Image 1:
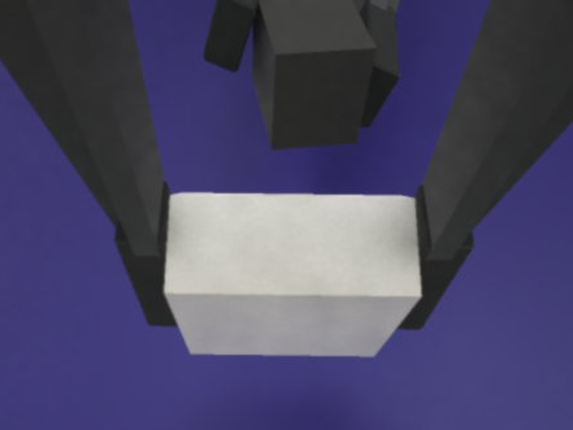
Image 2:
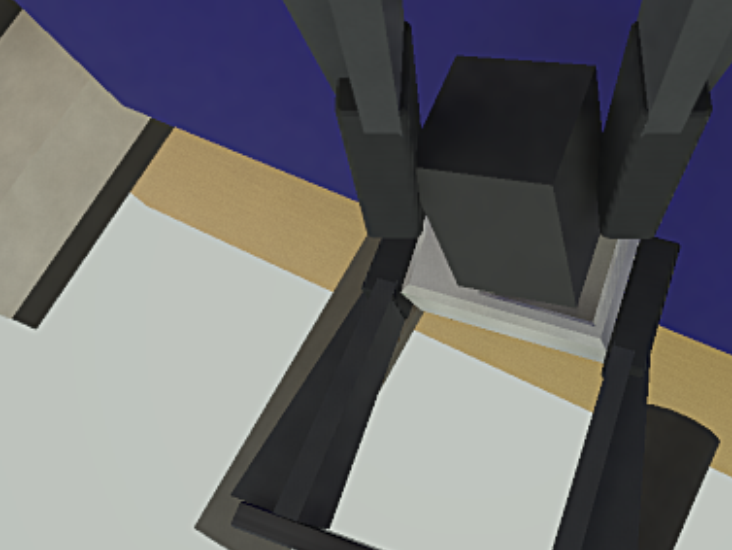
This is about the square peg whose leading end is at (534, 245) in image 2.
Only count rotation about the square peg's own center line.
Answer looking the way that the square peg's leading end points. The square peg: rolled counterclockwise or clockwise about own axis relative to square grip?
Clockwise
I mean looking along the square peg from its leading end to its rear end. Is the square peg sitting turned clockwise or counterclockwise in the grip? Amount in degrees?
19 deg counterclockwise
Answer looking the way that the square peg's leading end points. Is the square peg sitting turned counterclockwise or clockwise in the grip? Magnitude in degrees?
19 deg clockwise
